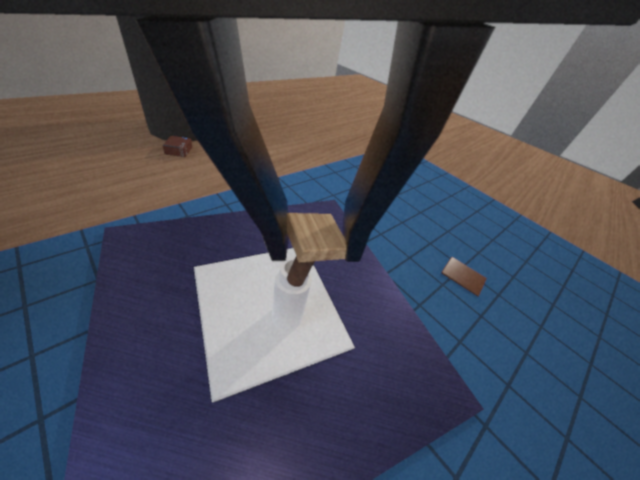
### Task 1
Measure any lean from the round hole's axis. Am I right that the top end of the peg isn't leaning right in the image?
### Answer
No

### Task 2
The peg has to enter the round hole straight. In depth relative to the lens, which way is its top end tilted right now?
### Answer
Away from the lens

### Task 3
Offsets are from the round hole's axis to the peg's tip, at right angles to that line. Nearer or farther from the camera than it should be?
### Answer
nearer

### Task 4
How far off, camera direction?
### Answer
7.5 mm too close to the camera.
